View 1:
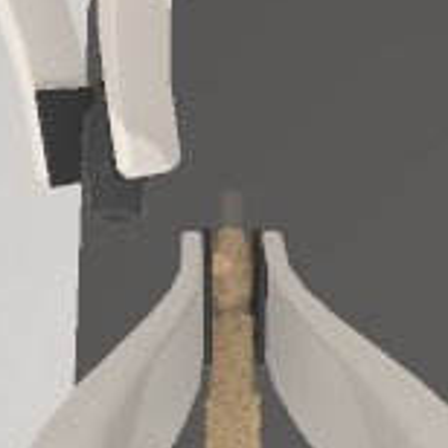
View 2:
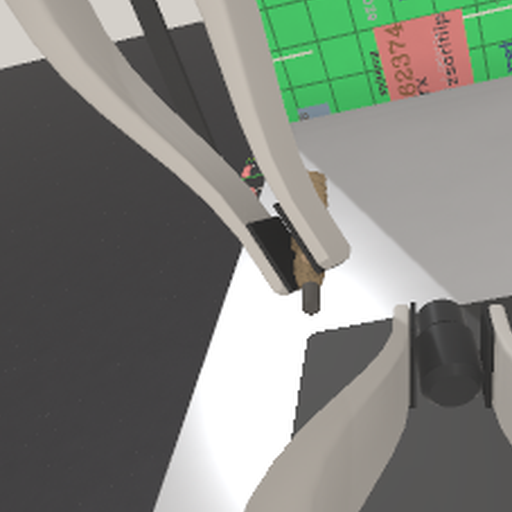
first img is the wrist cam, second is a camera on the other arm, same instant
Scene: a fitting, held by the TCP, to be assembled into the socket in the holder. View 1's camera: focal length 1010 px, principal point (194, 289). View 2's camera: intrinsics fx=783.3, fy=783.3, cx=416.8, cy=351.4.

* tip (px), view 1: (231, 193)
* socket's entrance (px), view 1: (115, 219)
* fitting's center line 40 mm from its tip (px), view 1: (232, 410)
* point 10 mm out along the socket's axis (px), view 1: (113, 265)
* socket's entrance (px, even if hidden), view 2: (439, 316)
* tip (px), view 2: (311, 308)
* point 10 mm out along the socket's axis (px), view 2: (434, 289)
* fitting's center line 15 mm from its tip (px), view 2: (309, 268)
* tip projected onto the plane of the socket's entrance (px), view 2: (311, 314)
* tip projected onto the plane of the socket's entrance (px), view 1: (231, 184)
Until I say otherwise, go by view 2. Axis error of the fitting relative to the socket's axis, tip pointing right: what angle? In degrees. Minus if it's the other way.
+1
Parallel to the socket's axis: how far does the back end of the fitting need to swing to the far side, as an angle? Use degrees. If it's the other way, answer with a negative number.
0
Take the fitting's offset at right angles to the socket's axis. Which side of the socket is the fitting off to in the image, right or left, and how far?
Left, 30.5 mm
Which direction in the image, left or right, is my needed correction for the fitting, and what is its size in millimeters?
Right, 30.5 mm
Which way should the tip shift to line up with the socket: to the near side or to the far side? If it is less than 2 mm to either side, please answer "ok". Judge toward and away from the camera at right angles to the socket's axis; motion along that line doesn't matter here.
far side
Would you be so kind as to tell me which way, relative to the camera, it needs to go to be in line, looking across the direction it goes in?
Away from the camera
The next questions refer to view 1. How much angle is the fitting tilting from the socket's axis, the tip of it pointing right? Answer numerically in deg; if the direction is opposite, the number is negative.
-1
